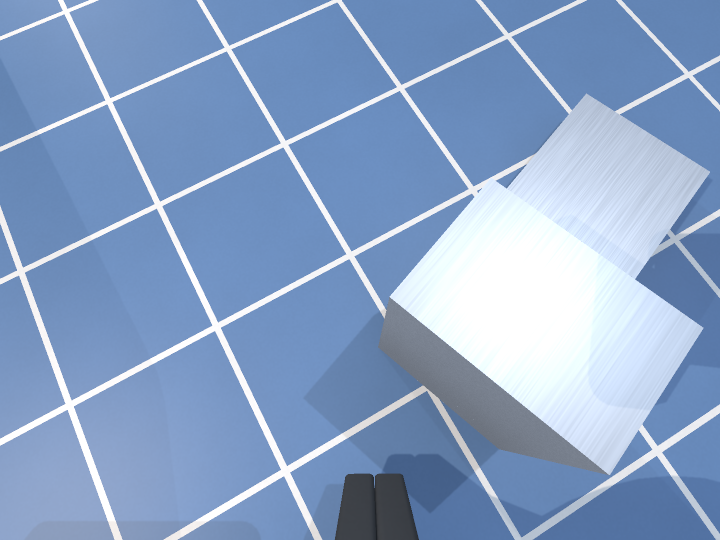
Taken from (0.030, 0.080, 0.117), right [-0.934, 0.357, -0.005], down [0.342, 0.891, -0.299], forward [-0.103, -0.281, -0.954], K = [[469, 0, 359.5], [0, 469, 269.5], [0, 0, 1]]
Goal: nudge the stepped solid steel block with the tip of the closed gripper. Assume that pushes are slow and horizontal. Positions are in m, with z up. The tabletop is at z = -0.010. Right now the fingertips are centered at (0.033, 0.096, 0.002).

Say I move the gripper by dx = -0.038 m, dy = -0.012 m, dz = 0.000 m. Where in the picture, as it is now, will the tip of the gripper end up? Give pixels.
(503, 378)

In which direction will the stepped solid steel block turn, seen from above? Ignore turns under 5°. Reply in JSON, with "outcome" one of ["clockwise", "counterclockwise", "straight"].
{"outcome": "counterclockwise"}
